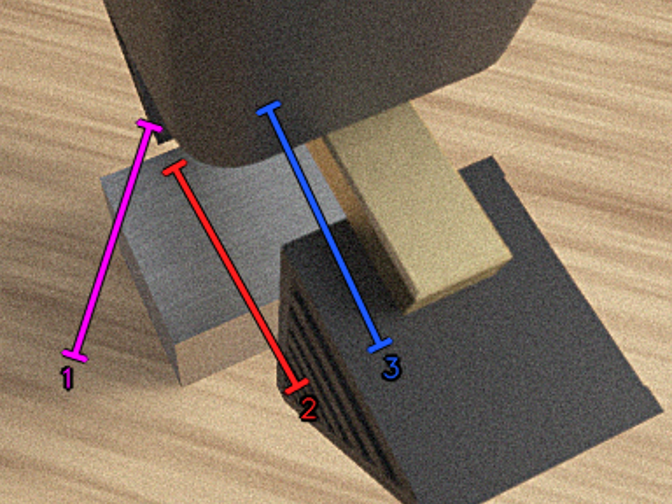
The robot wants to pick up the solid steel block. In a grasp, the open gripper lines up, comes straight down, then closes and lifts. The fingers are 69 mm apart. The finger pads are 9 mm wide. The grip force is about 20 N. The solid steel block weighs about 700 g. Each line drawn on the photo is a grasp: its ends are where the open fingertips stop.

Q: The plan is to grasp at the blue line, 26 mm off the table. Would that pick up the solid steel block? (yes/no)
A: yes
